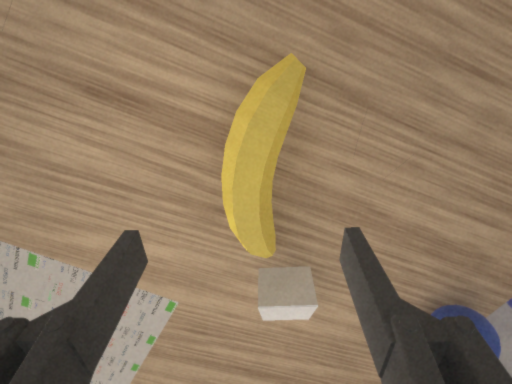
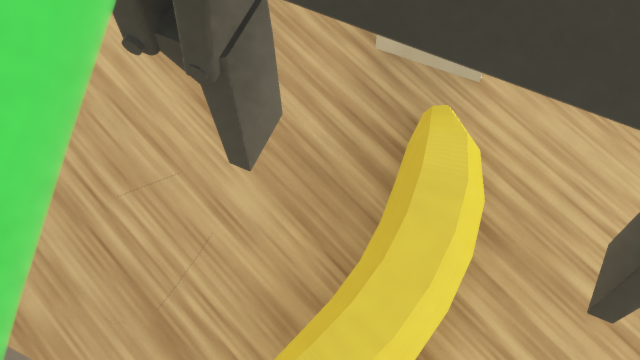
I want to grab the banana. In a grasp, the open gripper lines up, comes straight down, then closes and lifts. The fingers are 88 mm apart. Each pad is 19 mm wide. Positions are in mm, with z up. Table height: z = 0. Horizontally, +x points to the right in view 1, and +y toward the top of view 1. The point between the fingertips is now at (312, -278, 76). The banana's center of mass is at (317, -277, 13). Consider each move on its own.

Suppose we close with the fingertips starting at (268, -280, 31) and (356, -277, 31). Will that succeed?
No.

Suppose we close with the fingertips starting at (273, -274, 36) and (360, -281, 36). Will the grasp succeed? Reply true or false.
false
